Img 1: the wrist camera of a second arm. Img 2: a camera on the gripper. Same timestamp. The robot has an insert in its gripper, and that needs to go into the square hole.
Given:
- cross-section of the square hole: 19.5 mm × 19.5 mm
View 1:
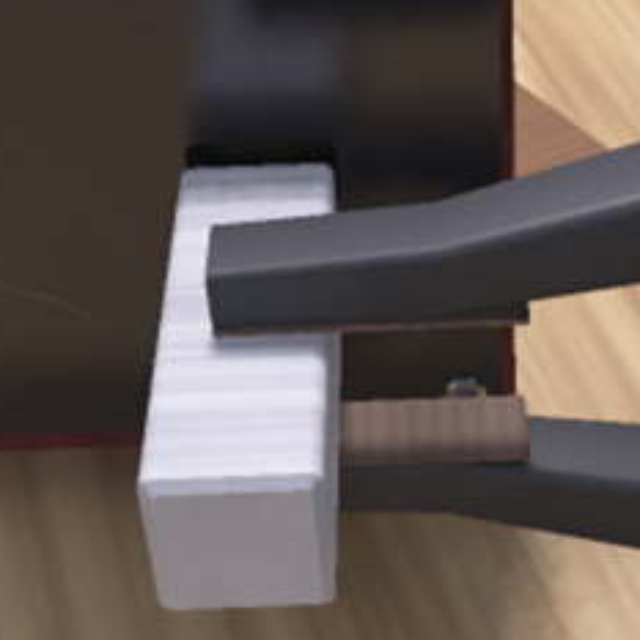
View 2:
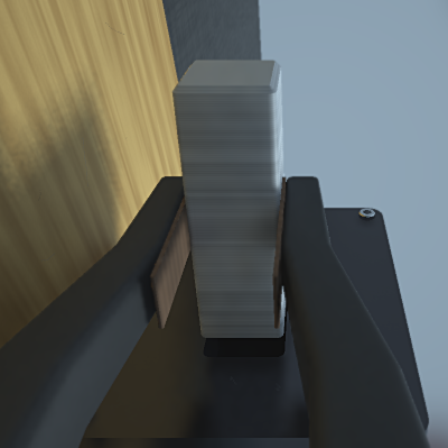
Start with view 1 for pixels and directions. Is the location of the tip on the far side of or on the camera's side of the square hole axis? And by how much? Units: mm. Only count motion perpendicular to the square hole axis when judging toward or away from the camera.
0 mm
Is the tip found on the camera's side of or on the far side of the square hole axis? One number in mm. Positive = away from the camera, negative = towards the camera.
0
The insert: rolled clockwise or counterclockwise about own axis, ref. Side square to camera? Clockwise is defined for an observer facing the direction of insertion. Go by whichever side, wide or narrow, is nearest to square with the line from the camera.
Counterclockwise
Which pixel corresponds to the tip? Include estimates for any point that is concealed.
(264, 225)
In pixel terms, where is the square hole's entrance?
(266, 205)
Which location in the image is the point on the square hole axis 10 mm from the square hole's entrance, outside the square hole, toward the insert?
(262, 249)
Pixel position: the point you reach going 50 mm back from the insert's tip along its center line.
(244, 480)
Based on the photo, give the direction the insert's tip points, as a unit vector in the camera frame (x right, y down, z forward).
[-0.03, -0.69, 0.73]
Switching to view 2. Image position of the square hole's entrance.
(247, 327)
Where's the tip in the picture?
(246, 313)
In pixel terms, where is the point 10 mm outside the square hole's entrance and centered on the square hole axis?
(245, 296)
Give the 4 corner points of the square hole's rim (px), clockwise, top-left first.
(214, 301), (287, 301), (284, 356), (201, 356)
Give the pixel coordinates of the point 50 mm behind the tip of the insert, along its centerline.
(233, 125)
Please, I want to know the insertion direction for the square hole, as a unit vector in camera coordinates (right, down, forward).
[0.00, 0.89, 0.45]
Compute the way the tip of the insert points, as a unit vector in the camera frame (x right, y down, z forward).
[0.00, 0.89, 0.45]
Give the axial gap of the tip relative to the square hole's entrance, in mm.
5 mm
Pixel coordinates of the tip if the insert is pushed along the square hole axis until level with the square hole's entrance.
(247, 327)
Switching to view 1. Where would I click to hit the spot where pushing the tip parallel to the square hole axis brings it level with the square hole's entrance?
(265, 205)
